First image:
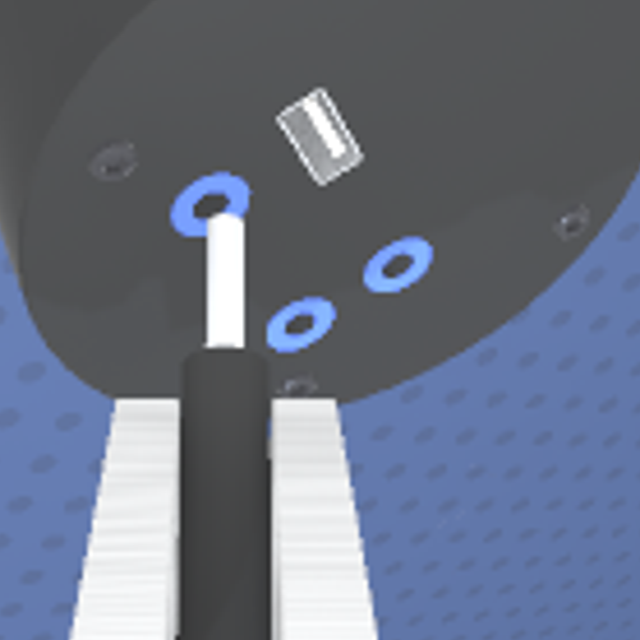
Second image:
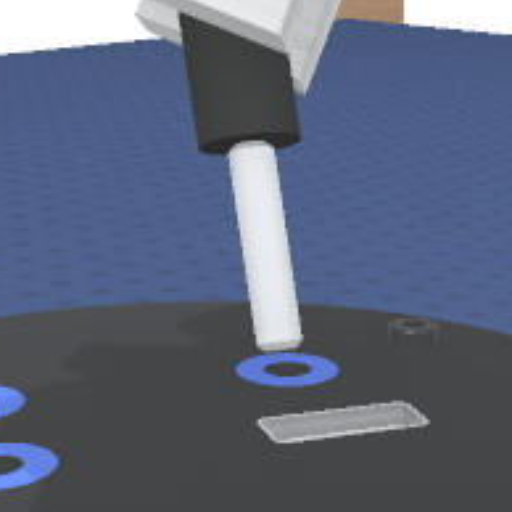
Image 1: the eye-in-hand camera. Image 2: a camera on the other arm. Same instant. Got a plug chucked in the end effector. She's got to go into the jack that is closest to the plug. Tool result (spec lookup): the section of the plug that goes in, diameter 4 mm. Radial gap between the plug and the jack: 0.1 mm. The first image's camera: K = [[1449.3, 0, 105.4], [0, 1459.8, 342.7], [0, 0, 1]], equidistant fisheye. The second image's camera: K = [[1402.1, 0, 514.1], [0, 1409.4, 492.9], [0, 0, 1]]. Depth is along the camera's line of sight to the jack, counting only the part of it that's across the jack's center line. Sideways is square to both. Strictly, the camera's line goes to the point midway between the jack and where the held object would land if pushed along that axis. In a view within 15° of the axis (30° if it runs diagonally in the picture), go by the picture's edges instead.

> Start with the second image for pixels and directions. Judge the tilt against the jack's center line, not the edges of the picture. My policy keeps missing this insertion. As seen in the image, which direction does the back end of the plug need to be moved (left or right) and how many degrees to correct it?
Right, 7.6 degrees

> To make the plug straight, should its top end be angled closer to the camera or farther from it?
It should be angled closer to the camera.

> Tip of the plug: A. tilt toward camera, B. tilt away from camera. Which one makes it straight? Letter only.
B

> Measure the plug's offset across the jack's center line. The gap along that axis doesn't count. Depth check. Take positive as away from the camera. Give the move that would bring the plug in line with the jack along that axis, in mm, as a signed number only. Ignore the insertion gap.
+0.8

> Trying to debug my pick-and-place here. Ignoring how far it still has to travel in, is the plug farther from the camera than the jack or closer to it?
Closer

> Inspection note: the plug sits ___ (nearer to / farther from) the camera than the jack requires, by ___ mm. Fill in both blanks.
Nearer to, 0.8 mm
